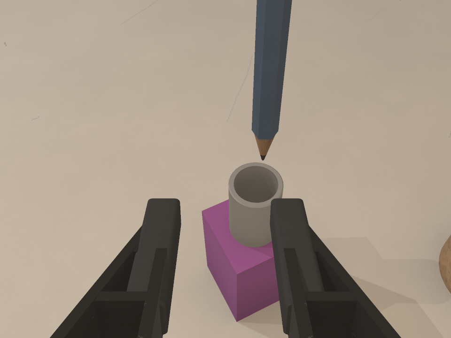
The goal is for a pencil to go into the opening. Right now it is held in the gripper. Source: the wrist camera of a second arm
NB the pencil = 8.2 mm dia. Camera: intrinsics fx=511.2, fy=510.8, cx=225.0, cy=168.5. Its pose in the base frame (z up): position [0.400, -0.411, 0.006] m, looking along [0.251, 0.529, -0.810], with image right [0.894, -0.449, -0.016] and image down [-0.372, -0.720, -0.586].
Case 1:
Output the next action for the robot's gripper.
It's lined up and straight, so push it straight in.
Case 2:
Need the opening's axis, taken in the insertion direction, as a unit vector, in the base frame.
[0.00, 0.00, -1.00]
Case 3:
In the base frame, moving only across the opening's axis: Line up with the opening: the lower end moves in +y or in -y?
+y
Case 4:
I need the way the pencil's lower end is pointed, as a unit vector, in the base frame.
[0.00, 0.00, -1.00]
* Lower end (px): (262, 159)
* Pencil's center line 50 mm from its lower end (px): (271, 39)
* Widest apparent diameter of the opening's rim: 45 px
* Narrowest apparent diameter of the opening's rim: 37 px
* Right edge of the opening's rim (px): (278, 185)
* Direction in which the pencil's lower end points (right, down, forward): [0.02, 0.59, 0.81]
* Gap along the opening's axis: 14.1 mm
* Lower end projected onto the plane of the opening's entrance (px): (261, 183)
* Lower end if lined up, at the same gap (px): (257, 159)
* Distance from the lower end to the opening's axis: 1.8 mm
